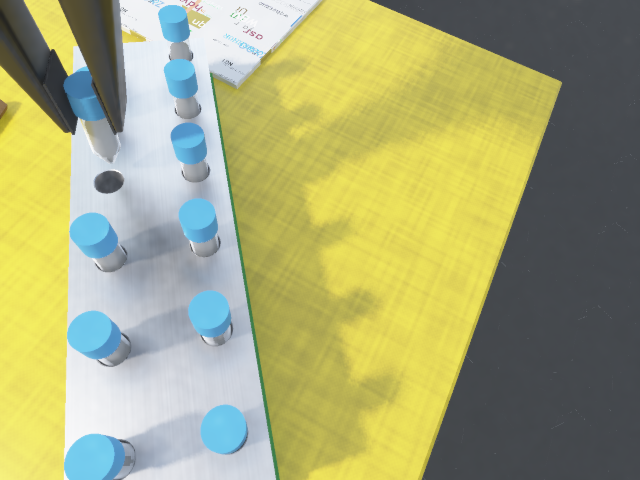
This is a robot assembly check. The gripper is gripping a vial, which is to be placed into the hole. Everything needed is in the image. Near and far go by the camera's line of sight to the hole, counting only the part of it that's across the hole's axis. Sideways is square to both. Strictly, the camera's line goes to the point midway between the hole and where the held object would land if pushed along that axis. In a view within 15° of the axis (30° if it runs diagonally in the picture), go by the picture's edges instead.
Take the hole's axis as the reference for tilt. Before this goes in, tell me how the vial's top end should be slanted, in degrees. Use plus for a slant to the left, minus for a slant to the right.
+5°
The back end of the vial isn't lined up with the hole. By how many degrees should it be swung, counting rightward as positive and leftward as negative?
-5°
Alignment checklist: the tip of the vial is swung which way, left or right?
left
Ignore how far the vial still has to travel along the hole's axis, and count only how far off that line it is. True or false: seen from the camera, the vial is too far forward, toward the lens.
False
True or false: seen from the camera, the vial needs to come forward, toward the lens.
True
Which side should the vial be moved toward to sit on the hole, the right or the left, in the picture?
left
